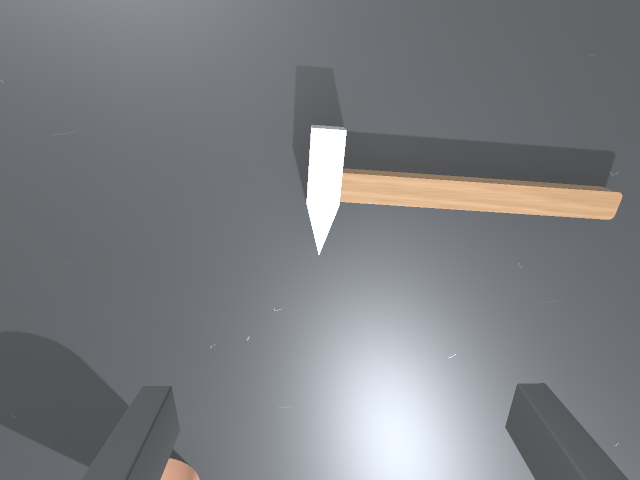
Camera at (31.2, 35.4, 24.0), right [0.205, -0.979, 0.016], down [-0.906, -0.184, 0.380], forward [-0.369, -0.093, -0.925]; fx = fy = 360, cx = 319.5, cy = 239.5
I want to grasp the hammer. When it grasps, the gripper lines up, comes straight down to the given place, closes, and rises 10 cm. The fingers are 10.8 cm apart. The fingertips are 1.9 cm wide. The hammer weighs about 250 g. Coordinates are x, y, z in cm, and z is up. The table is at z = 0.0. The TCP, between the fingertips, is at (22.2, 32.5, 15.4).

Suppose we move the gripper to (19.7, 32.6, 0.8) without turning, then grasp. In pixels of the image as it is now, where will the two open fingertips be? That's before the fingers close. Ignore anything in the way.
(245, 269) and (394, 269)

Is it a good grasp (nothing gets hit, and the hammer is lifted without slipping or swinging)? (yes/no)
no

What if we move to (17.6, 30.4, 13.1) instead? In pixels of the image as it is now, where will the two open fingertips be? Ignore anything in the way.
(239, 451) and (488, 448)

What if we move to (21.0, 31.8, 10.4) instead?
(228, 341) and (461, 339)
